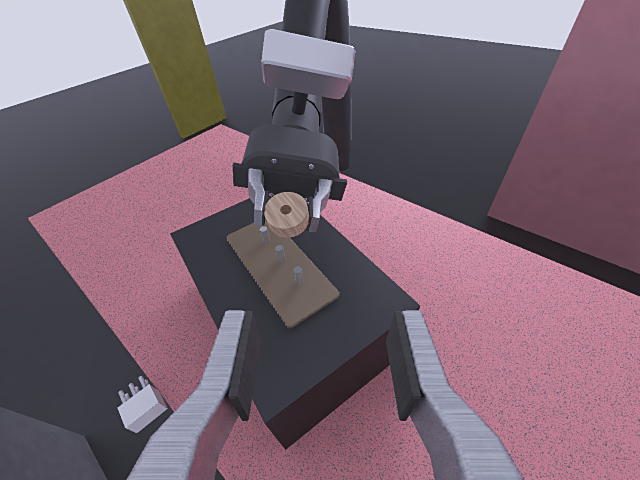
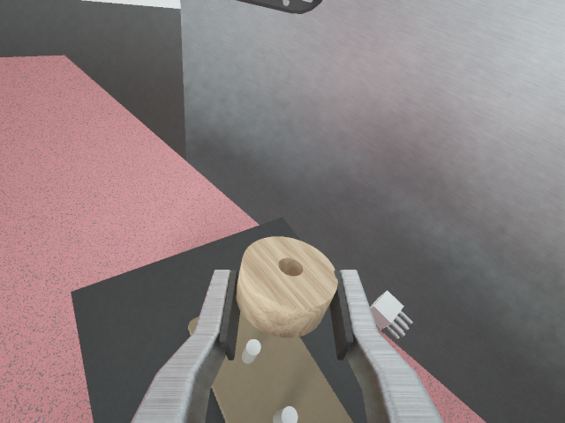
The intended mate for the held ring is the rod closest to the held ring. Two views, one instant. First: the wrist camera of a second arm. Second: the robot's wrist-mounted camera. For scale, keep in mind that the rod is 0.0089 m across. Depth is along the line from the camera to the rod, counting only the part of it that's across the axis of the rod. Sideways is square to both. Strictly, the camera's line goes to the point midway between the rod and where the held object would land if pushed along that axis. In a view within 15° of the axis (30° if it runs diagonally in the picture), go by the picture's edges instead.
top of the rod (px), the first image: [297, 269]
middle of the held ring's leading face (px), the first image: [288, 219]
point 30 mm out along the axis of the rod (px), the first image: [293, 250]
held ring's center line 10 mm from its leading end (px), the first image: [286, 213]
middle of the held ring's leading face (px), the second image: [280, 295]
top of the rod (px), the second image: [253, 347]
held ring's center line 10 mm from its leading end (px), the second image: [286, 277]
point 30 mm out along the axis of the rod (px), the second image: [262, 330]
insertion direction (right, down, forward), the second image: [-0.24, 0.67, 0.70]
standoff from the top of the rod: 71.2 mm
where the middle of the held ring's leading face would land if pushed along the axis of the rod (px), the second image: [252, 346]
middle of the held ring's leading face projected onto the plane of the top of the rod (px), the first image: [298, 270]
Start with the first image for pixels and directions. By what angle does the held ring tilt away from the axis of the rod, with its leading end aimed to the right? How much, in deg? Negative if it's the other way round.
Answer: 3
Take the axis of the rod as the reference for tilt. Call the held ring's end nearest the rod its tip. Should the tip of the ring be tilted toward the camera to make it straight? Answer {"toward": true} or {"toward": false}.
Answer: {"toward": true}
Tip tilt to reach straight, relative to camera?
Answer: 16° toward the camera.
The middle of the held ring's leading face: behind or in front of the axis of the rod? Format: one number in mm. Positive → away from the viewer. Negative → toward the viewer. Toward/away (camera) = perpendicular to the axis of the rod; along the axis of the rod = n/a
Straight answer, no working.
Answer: -0.5
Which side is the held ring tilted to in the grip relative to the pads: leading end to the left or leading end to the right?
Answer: right
